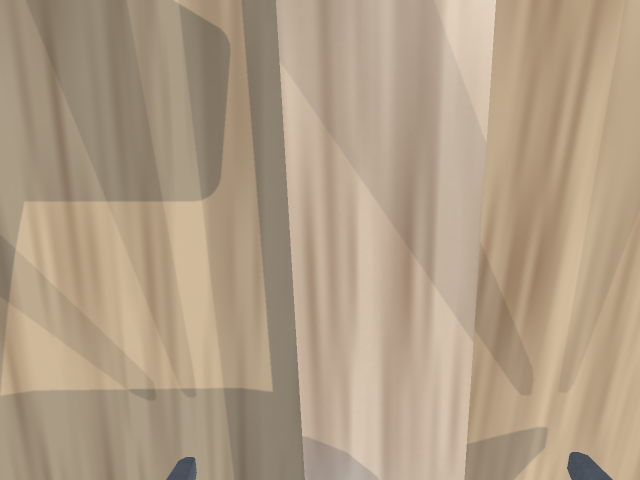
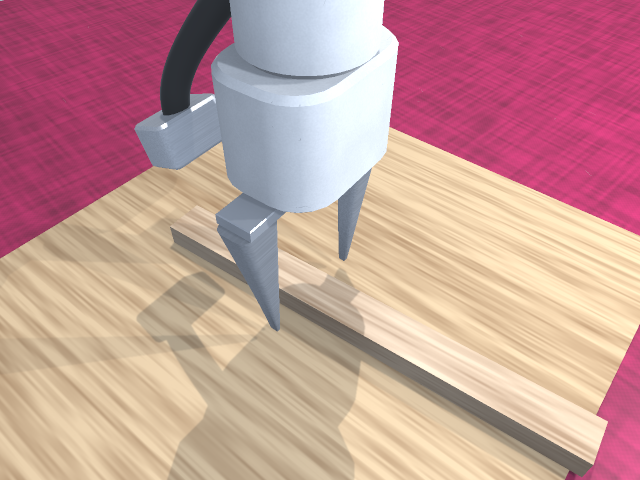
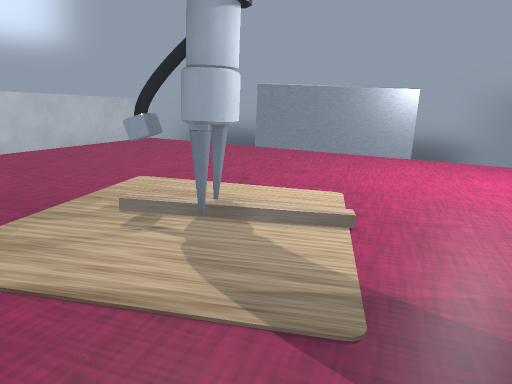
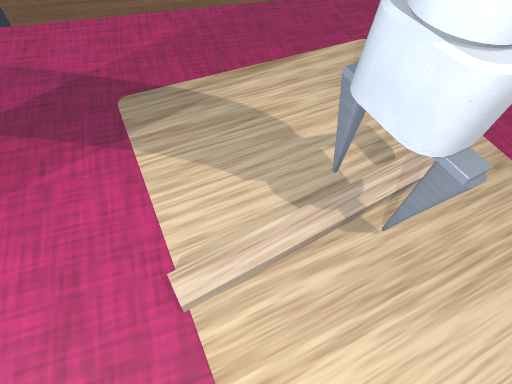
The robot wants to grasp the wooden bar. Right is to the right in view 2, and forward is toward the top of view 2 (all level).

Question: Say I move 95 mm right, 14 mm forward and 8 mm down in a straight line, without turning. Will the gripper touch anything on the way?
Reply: Yes
